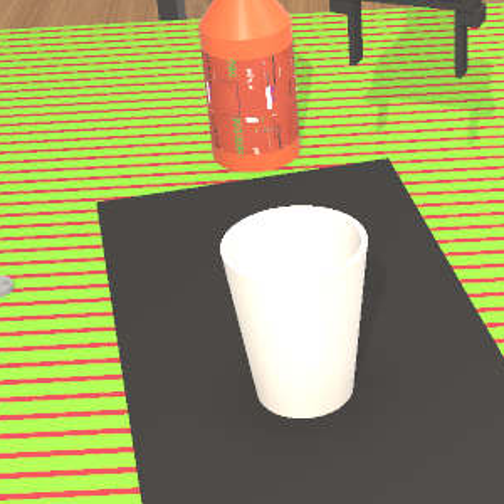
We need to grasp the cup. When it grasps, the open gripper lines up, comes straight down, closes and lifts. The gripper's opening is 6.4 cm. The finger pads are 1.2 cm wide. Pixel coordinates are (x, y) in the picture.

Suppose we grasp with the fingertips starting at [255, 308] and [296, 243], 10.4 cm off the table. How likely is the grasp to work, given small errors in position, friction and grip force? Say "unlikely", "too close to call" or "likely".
unlikely
